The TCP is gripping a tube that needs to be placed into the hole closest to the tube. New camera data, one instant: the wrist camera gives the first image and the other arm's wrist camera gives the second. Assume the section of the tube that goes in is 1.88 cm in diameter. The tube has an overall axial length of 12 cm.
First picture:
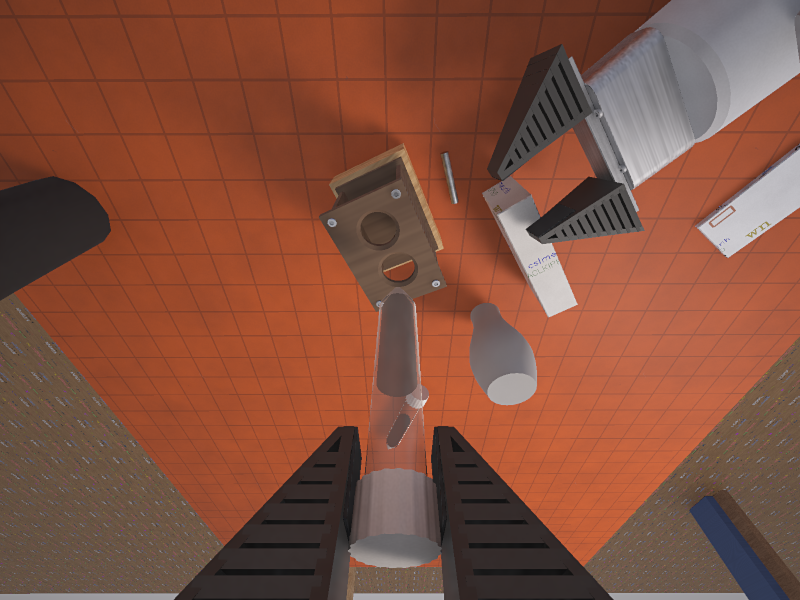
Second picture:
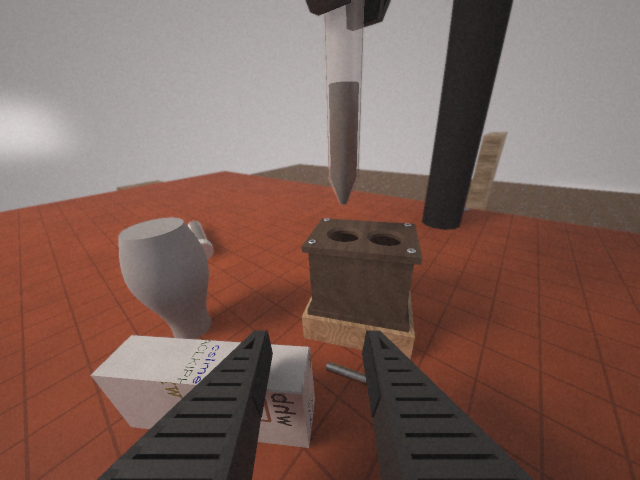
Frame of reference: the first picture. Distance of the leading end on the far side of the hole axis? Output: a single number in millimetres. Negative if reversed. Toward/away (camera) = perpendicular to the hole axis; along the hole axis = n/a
0.9
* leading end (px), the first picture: (397,290)
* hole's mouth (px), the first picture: (398,270)
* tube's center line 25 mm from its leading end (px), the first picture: (397,318)
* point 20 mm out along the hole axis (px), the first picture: (397,287)
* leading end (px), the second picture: (343,204)
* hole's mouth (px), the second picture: (344,233)
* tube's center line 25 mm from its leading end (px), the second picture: (343,164)
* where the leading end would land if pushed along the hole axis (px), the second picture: (343,233)
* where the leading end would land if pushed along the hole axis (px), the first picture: (398,271)

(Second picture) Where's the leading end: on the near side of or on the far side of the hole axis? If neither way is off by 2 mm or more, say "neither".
neither
